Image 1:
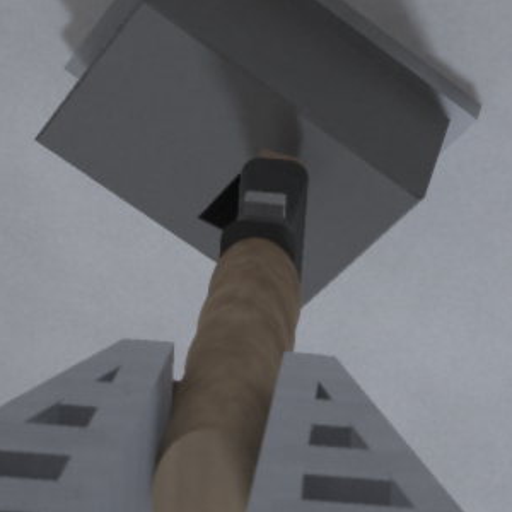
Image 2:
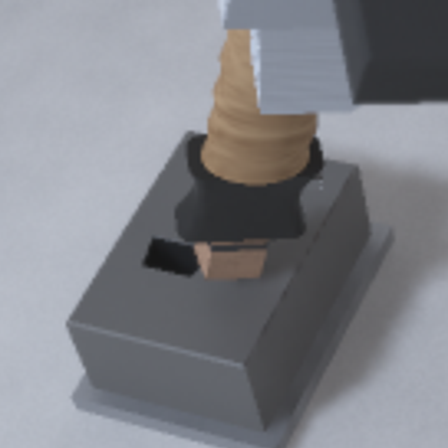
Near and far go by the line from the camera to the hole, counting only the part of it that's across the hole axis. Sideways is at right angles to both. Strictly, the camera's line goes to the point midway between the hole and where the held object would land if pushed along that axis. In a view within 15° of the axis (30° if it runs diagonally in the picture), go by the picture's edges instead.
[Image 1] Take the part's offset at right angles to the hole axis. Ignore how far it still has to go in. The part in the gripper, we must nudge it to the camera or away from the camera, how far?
Away from the camera, 10 mm.
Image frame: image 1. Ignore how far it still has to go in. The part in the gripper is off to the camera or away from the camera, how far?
To the camera, 10 mm.
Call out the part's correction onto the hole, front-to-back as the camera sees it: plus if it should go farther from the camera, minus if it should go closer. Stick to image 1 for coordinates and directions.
+10 mm
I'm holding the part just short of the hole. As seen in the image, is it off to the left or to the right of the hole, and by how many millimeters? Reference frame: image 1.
To the right, 4 mm
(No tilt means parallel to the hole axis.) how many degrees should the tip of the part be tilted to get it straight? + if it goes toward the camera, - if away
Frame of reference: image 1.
+19°
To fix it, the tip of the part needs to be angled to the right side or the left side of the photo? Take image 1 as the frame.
It needs to be angled to the right side.
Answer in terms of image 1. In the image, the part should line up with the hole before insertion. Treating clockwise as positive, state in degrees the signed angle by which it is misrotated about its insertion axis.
-33°
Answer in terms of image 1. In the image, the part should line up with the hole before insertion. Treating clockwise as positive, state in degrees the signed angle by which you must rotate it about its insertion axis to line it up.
+33°
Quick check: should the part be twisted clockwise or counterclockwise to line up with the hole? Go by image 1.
clockwise
